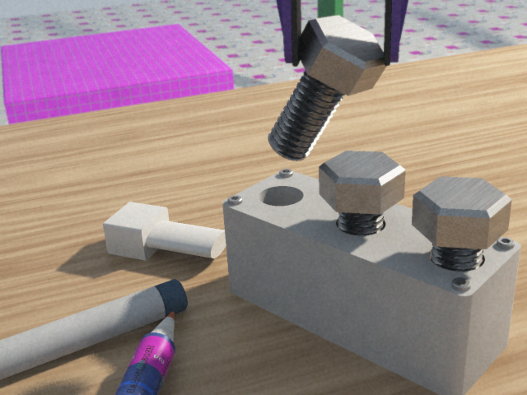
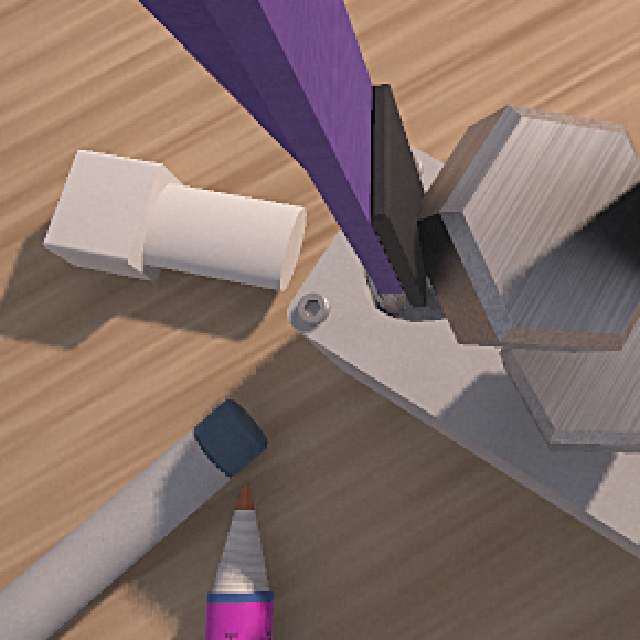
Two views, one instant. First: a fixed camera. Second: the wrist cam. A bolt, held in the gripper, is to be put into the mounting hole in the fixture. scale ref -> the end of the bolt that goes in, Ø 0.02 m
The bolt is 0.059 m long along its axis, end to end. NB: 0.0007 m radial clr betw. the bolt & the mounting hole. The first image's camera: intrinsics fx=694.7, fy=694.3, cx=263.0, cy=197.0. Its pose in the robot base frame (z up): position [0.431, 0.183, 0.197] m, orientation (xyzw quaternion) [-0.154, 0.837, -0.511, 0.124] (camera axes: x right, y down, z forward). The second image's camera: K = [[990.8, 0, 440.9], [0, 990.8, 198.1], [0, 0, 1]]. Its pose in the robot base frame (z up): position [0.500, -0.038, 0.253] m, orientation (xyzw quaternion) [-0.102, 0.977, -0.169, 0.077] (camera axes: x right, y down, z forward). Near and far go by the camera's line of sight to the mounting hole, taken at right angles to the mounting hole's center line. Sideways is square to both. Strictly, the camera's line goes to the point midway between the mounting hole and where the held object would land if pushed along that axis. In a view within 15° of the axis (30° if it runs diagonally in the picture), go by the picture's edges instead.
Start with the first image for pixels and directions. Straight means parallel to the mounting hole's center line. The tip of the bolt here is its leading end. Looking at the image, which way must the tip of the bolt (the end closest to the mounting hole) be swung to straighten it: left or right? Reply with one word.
right
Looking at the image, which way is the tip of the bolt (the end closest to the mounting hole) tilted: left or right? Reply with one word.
left
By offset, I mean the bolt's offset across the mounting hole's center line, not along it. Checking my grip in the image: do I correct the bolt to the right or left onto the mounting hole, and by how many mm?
Left, 3.8 mm
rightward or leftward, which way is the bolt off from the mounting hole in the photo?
rightward
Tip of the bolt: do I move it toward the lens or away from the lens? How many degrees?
Toward the lens, 16°
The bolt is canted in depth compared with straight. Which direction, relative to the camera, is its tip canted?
Away from the camera
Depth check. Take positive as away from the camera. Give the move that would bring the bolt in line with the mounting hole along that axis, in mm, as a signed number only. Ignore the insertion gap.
+8.7
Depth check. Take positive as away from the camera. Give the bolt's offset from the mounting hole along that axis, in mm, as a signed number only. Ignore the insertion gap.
-8.7
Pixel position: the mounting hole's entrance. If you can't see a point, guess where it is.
[281, 195]
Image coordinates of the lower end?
[287, 146]
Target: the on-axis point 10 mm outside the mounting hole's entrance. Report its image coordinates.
[280, 176]
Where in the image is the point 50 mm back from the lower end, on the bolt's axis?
[340, 56]
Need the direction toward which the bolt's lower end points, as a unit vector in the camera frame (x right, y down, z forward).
[-0.40, 0.68, 0.61]
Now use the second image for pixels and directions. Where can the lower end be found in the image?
[413, 269]
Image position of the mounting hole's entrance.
[409, 271]
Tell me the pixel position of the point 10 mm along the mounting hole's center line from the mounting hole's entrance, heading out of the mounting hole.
[402, 257]
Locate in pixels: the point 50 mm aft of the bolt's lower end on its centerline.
[540, 234]
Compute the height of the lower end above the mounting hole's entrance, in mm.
28.6 mm
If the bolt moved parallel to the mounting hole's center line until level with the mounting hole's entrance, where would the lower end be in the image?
[432, 306]
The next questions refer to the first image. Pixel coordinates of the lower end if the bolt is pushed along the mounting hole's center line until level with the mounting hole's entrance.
[289, 203]
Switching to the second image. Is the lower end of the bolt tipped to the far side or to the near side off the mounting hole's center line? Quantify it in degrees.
far side, 23°
